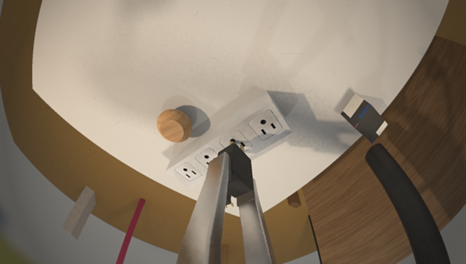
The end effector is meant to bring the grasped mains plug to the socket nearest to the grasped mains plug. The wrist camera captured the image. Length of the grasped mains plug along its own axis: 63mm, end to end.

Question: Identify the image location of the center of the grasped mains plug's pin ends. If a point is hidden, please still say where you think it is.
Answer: x=235, y=146

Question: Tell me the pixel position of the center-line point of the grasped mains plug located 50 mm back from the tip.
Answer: x=234, y=176

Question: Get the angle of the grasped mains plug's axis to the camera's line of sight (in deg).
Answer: 35°

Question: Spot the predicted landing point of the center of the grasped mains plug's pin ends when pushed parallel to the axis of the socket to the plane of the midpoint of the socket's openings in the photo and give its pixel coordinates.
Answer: x=235, y=144

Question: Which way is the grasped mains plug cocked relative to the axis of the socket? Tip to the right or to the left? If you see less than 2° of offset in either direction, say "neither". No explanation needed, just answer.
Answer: neither

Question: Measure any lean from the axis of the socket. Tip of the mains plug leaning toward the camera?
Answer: No
